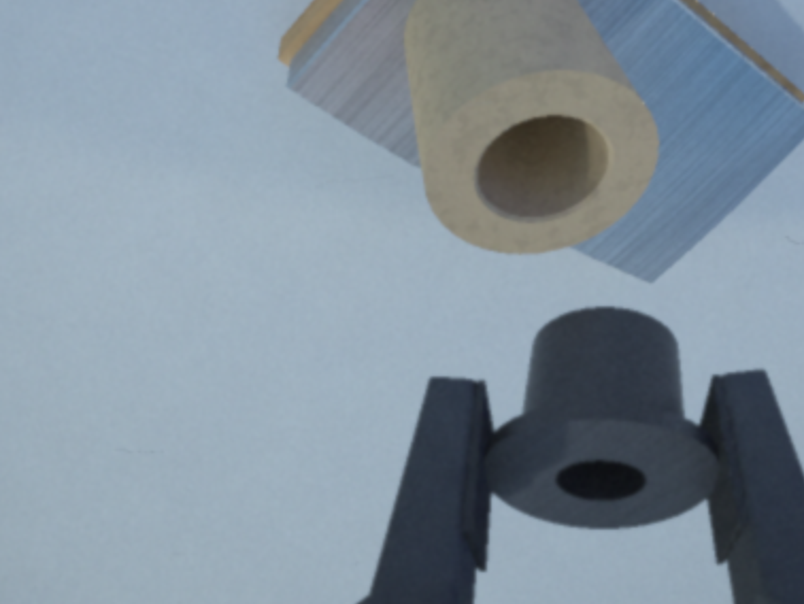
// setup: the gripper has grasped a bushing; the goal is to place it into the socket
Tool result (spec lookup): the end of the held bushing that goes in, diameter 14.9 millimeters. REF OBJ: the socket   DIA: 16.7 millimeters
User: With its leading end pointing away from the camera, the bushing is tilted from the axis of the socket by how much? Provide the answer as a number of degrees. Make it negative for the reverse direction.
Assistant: 11.2
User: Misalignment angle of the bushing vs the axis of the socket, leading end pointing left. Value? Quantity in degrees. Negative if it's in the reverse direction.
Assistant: -16.7
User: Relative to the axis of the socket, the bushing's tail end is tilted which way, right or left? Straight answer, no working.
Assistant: left
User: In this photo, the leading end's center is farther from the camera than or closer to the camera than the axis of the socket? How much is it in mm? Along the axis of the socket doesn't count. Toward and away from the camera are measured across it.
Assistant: 5.3 mm farther
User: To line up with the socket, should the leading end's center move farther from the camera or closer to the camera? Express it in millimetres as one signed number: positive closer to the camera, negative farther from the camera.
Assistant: 5.3
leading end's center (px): [605, 354]
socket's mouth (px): [545, 171]
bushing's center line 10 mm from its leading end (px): [602, 428]
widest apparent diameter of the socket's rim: 135 px
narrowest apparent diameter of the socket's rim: 98 px
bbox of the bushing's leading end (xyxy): [531, 306, 679, 396]
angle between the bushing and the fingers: 8.6 deg
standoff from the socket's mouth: 25.1 mm
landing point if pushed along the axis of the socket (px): [544, 203]
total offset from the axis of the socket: 5.5 mm
